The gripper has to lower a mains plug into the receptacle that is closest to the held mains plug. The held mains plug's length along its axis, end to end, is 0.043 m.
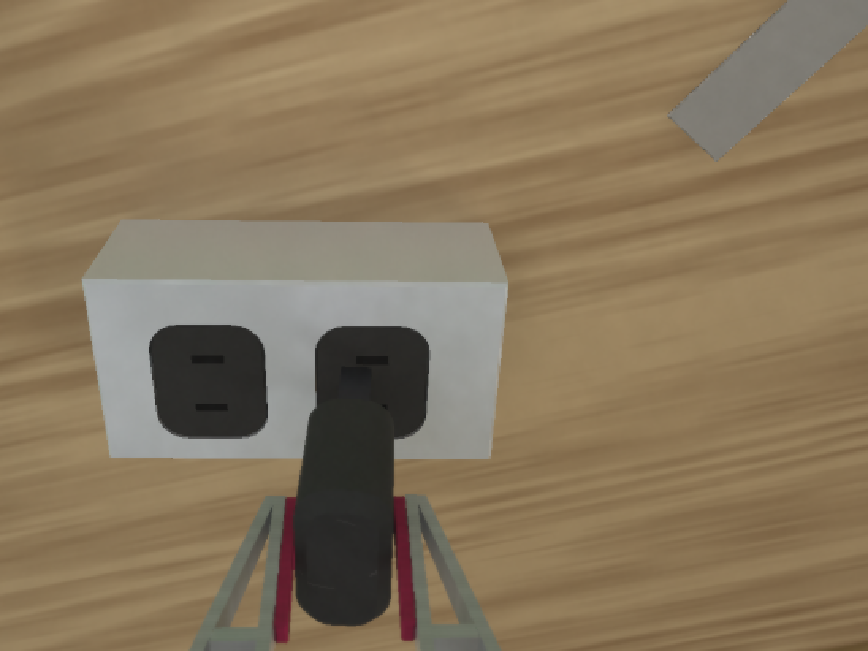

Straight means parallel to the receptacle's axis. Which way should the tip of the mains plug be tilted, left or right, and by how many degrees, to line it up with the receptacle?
Left, 3 degrees

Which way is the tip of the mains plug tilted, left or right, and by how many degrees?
Right, 3 degrees

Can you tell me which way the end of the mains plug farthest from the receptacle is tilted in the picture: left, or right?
Left

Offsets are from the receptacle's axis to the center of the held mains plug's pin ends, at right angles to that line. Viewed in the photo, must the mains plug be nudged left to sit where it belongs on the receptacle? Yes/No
No
